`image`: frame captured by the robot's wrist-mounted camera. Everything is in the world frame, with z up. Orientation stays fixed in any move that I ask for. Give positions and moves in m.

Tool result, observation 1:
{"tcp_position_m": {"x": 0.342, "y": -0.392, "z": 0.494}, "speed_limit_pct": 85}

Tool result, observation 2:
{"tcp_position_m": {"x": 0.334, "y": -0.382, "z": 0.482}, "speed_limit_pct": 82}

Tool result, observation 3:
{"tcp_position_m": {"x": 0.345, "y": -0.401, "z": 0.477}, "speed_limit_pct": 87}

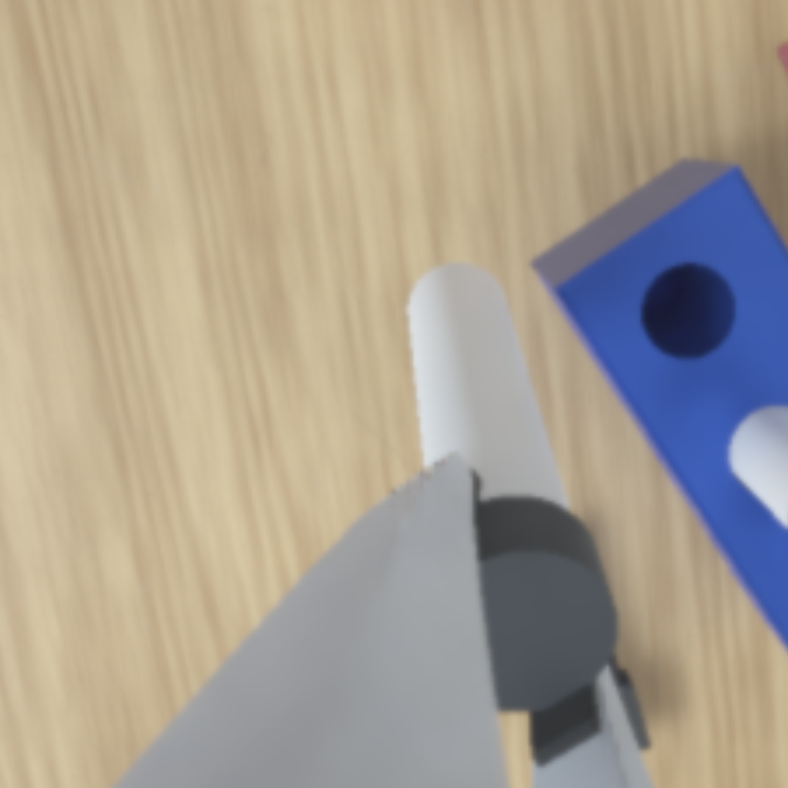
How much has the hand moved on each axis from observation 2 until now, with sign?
{"x": 0.011, "y": -0.019, "z": -0.005}

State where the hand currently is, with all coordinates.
{"x": 0.345, "y": -0.401, "z": 0.477}
